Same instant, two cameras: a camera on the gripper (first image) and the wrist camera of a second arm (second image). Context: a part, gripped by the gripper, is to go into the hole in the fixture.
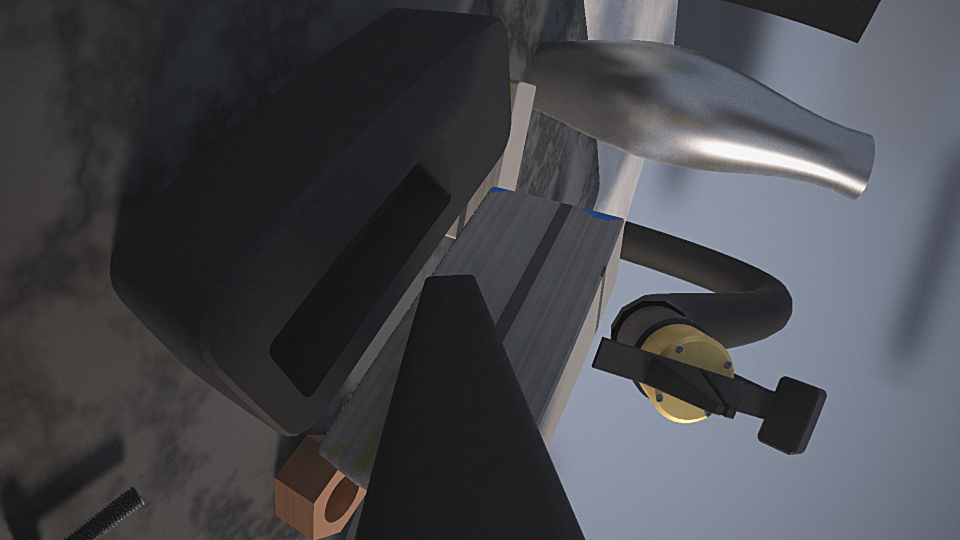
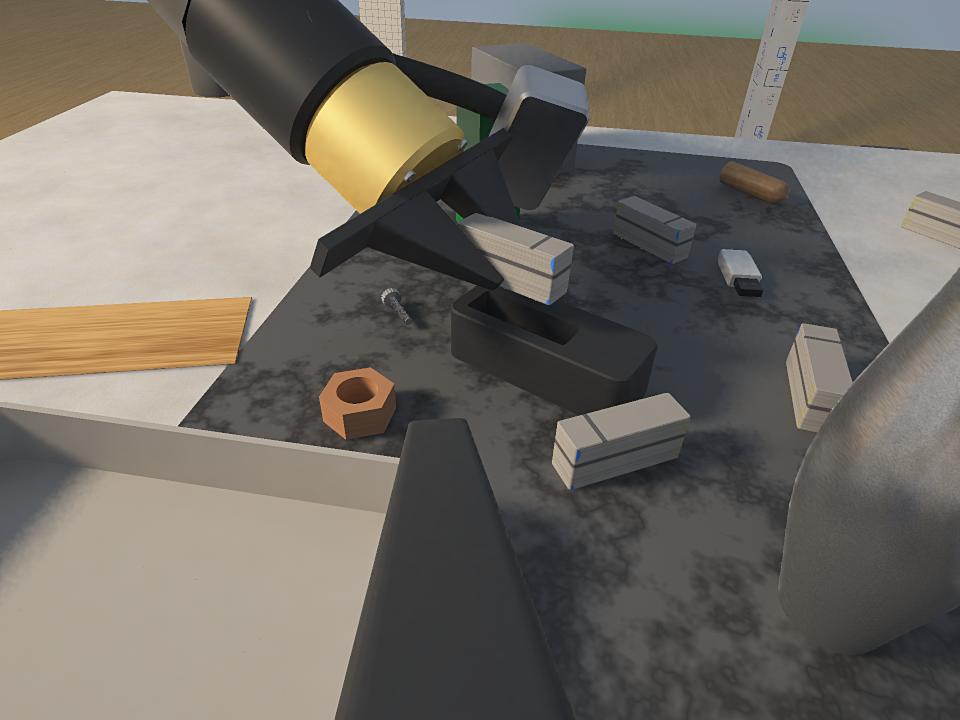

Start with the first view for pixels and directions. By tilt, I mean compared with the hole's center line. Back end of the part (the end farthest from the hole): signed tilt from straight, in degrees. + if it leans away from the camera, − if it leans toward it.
-2°

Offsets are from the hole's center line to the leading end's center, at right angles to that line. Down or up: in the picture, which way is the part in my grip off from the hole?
down

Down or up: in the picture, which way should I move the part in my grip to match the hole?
up

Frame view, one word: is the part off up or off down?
down

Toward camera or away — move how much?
4.6 mm away from the camera.
